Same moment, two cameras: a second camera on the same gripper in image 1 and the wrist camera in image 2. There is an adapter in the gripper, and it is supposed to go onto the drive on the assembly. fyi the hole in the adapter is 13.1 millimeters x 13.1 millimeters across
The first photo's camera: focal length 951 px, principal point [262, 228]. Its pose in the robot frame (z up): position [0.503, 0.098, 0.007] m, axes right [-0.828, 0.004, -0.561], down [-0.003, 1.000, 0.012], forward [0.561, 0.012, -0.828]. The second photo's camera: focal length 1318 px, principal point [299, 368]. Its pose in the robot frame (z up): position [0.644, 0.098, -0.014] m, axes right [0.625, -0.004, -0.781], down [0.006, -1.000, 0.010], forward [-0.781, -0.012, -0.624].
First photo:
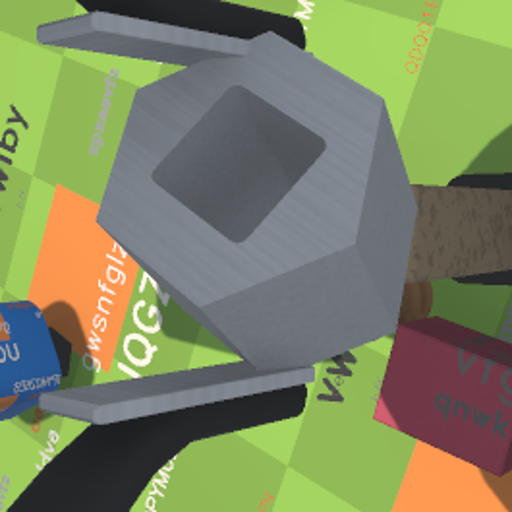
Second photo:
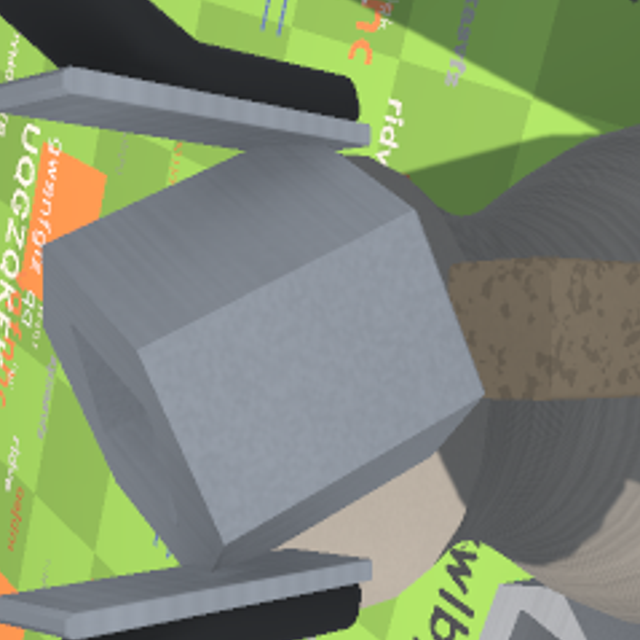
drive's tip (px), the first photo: [371, 233]
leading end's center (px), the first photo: [297, 258]
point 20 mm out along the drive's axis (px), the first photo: [289, 236]
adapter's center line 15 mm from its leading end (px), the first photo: [261, 200]
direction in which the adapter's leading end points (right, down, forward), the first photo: [0.28, 0.43, 0.86]
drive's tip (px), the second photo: [497, 329]
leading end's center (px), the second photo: [371, 295]
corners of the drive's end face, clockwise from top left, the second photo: [448, 263], [550, 255], [551, 400], [448, 397]
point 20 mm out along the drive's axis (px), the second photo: [330, 327]
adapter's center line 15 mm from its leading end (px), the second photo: [217, 376]
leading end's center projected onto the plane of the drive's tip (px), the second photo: [507, 299]
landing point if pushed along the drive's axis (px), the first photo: [363, 253]

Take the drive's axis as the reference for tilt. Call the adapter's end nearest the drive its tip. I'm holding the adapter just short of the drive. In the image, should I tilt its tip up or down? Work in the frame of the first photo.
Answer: Up

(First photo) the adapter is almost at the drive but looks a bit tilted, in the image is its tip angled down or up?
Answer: its tip is angled down.

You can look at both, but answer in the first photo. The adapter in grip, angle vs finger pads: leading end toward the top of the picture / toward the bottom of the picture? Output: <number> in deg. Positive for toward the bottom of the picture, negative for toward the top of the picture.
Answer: 26

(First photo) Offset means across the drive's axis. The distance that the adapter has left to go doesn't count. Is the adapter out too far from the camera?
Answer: Yes

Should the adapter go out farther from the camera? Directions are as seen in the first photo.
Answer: No

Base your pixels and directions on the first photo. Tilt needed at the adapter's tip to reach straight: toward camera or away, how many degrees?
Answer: Toward, 18°

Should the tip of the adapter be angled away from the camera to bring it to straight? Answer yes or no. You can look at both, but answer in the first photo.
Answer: no

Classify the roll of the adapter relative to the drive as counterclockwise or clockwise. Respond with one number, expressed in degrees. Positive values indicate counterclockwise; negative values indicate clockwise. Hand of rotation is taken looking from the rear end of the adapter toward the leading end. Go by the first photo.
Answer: -31

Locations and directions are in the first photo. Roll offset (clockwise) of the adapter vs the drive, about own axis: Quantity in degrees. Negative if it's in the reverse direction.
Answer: 31

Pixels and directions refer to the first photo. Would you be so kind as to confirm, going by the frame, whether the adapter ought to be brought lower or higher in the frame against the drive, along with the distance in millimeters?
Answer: Higher, 2.6 mm

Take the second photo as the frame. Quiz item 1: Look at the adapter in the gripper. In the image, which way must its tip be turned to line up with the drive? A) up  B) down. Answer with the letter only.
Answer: B
